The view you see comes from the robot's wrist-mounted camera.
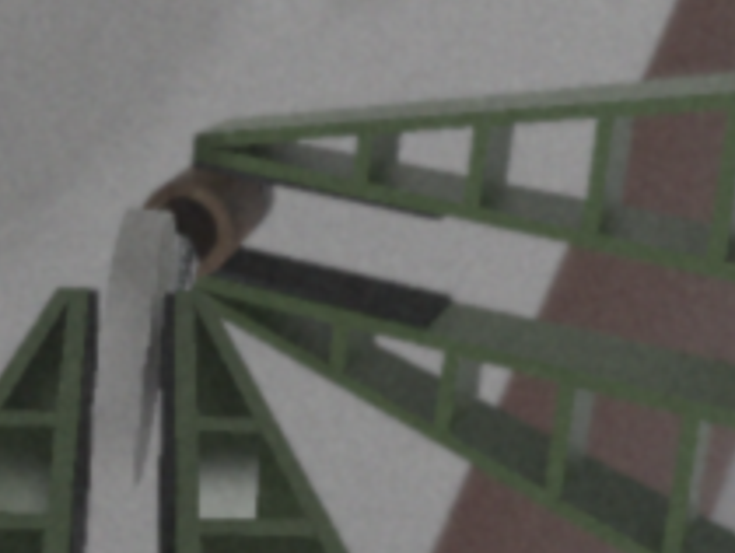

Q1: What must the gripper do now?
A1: Tilt the gripped screw's tail end 11° left, pivoting on its tip. Move the gripped screw 1.9 mm up in the image. Then slide it straight in.

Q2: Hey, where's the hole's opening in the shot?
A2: (183, 230)

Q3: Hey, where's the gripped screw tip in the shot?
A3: (167, 261)

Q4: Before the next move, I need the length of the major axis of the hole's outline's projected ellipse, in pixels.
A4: 68

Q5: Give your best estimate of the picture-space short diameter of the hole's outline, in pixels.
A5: 63

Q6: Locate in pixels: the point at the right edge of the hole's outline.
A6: (216, 233)

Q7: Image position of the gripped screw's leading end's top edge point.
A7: (167, 231)

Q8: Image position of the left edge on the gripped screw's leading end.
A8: (136, 260)

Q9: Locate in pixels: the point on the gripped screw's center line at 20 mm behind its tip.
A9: (146, 313)

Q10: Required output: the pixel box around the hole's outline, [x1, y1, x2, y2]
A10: [151, 197, 216, 263]

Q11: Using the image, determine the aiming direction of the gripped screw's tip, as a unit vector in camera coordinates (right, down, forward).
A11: [0.10, -0.12, 0.99]

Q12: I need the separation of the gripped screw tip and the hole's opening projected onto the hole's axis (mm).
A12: 7.7

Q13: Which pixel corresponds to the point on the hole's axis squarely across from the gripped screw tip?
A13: (165, 245)

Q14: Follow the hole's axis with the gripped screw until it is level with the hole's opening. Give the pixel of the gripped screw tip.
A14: (185, 245)

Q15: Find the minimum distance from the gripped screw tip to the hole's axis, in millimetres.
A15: 1.9
